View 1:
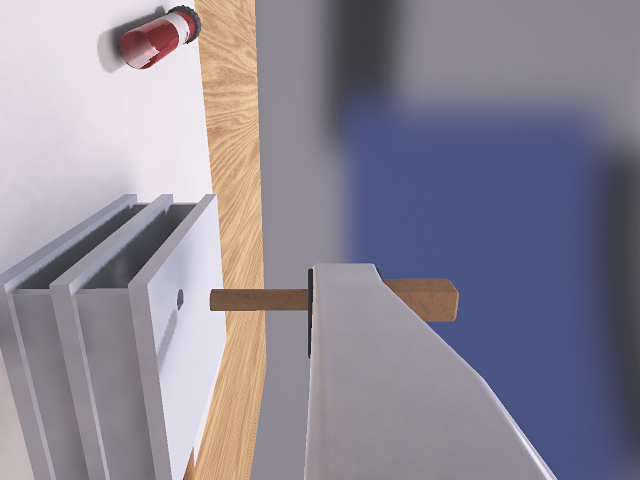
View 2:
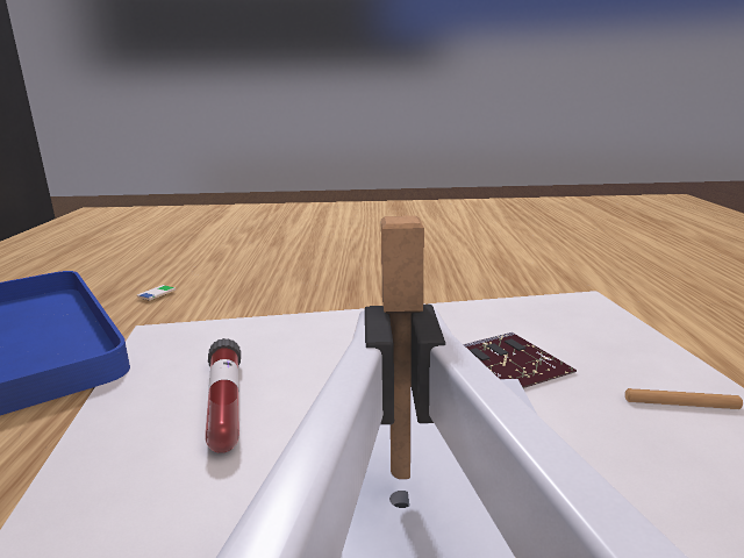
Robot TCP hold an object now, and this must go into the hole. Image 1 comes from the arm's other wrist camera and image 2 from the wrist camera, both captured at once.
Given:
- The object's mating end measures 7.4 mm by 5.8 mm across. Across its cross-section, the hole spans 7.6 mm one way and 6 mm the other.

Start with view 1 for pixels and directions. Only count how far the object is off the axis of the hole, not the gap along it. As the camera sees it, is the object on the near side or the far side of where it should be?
the far side
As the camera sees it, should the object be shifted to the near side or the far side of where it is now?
the near side
